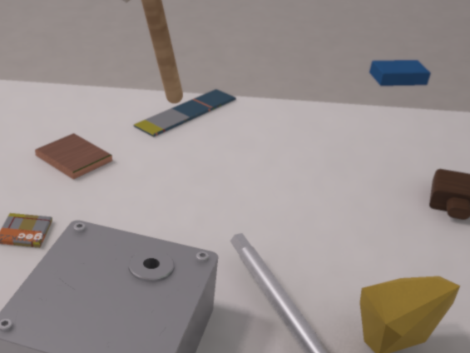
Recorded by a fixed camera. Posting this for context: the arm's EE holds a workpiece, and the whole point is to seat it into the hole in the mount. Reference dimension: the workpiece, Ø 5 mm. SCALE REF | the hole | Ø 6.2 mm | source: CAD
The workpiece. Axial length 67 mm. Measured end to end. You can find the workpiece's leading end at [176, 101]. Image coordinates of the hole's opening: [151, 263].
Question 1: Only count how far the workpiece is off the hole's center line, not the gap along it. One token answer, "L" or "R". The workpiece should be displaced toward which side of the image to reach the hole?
L
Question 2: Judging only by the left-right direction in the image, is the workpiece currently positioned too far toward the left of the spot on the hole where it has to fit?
No
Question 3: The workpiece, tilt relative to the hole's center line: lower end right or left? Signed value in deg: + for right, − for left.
13
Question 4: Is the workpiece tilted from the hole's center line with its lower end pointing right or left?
Right
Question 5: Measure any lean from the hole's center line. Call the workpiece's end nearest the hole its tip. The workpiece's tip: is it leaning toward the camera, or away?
away
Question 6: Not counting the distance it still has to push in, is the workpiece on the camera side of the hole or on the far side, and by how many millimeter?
On the camera side, 7.7 mm.
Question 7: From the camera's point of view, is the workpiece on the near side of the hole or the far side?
The near side.
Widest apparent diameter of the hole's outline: 17 px
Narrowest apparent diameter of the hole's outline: 11 px
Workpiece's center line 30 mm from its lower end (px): [153, 7]
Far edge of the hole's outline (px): [151, 258]
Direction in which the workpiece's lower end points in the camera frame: [0.22, 0.61, 0.76]
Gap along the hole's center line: 68.5 mm
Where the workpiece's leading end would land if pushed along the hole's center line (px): [169, 277]
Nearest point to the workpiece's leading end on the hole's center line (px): [153, 89]
